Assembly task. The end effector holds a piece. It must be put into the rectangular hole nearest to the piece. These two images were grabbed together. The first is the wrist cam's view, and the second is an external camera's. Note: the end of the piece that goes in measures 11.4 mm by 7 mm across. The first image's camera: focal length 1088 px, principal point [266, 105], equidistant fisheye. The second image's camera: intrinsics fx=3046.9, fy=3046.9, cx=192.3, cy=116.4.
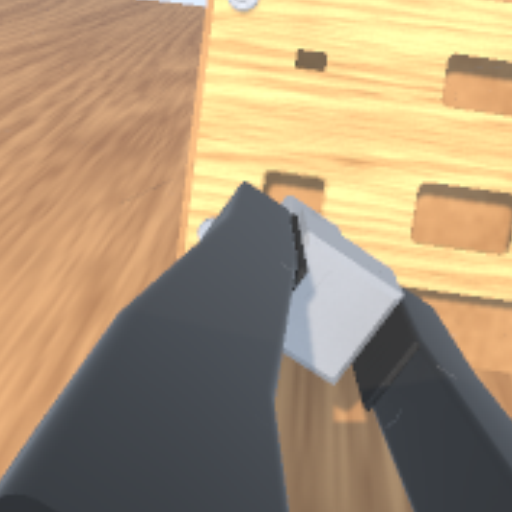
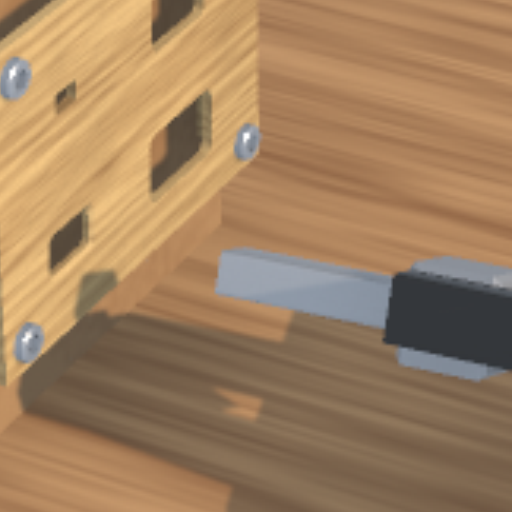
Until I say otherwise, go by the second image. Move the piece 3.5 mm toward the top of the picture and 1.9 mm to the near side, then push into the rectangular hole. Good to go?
Not yet. That move goes the wrong way. Swing the piece's tail end 6° toward the bottom of the picture and 4° to the near side, pivoting on its leading end. Twist it 28° counterclockwise, as seen from its tail end. Move the piece 3.5 mm toward the bottom of the picture and 1.9 mm to the near side. Then slide it straight in.
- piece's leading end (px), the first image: [303, 227]
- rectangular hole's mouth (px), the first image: [292, 194]
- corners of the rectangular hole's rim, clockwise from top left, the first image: [265, 171], [325, 180], [320, 217], [260, 208]
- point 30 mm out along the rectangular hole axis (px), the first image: [280, 236]
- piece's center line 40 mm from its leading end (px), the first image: [319, 299]
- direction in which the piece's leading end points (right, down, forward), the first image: [-0.02, -0.14, 0.99]
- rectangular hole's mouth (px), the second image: [71, 243]
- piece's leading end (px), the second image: [231, 270]
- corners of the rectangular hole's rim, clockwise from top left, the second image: [50, 241], [90, 205], [92, 245], [52, 281]
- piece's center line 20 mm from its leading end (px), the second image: [349, 294]
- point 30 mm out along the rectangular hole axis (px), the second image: [233, 294]
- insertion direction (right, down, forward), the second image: [-0.86, -0.25, 0.44]
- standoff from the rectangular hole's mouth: 27.6 mm
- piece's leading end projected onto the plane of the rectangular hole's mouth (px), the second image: [83, 224]
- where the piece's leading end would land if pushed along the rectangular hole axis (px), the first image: [312, 189]
